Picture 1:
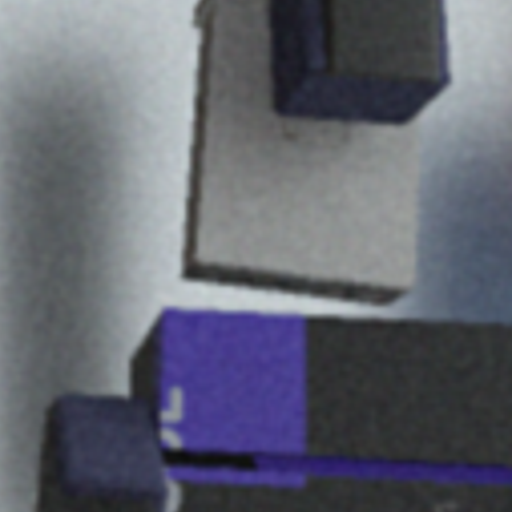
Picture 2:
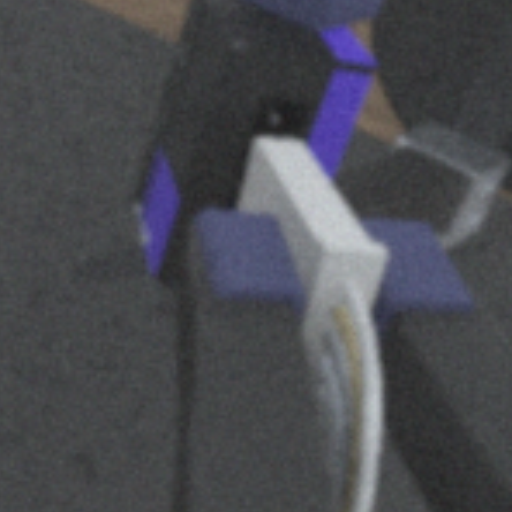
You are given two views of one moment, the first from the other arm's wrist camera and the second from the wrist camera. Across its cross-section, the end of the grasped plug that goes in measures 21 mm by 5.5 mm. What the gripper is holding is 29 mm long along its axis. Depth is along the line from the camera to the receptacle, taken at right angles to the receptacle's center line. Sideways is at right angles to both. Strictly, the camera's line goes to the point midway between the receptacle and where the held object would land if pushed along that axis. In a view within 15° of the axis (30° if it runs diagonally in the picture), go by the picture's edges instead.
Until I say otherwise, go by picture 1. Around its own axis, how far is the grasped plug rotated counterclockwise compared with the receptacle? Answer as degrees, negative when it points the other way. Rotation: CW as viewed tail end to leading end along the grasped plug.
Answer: 4
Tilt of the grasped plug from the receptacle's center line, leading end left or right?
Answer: left
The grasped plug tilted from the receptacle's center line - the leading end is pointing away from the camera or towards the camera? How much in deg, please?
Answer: 1° towards
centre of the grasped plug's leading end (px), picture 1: (294, 286)
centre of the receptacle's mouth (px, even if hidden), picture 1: (322, 344)
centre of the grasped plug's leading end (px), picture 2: (257, 218)
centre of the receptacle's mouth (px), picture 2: (258, 178)
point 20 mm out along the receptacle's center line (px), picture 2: (298, 264)
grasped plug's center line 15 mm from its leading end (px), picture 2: (290, 279)
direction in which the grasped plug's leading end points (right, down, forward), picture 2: [-0.02, -0.50, 0.86]
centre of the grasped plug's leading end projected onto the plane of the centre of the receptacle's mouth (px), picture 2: (247, 195)
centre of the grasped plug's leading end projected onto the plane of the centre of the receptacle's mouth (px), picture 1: (294, 344)
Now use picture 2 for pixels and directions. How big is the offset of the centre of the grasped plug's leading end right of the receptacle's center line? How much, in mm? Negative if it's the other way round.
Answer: -2.1
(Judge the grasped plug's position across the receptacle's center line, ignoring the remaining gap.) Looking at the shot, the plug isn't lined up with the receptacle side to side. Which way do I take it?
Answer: Right
